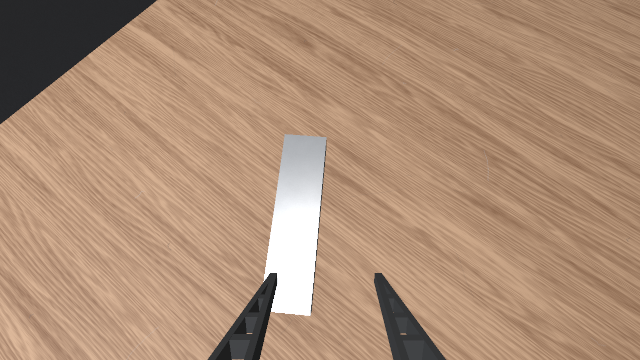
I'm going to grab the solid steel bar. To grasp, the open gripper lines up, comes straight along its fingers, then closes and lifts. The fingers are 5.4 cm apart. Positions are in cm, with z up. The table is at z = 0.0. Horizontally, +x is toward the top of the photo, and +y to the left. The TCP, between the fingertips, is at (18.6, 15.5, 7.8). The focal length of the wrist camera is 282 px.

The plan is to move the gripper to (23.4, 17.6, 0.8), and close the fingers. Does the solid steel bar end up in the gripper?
Yes

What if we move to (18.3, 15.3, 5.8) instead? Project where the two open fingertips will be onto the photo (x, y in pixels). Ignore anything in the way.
(286, 281) and (373, 281)

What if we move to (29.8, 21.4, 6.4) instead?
(207, 116) and (280, 115)
